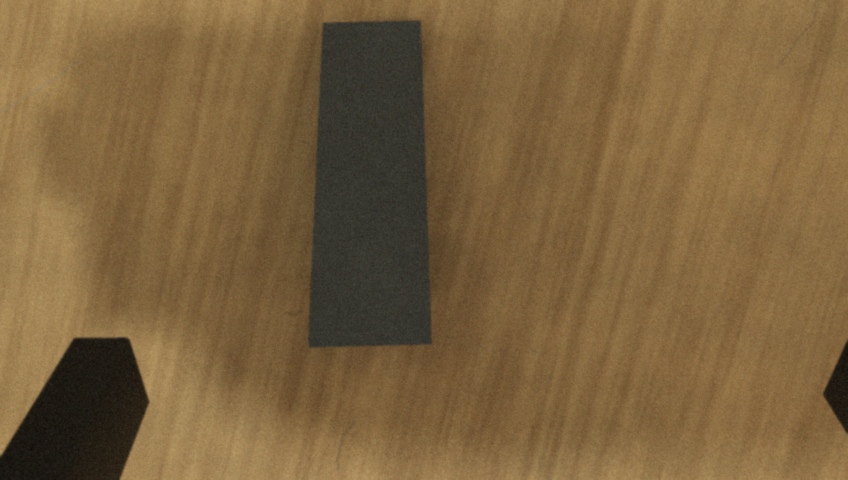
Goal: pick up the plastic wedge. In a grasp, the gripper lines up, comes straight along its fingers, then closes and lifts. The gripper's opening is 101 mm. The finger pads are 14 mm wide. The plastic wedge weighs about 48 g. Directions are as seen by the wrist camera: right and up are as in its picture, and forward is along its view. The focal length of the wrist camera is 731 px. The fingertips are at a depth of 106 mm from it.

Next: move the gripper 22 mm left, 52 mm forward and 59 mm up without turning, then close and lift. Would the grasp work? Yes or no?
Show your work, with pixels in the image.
Open fingertips: (130, 53) and (598, 50)
Their height above the table: 40 mm
Way in: clear.
Between the pads: nothing. They close 20 mm to the side of it.
Answer: No

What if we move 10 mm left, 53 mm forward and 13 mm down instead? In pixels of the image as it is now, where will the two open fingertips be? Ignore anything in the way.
(190, 385) and (654, 380)

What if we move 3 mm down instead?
(140, 392) and (836, 384)

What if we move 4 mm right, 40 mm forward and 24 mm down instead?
(239, 454) and (743, 447)

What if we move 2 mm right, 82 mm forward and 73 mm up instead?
(272, 28) and (663, 26)
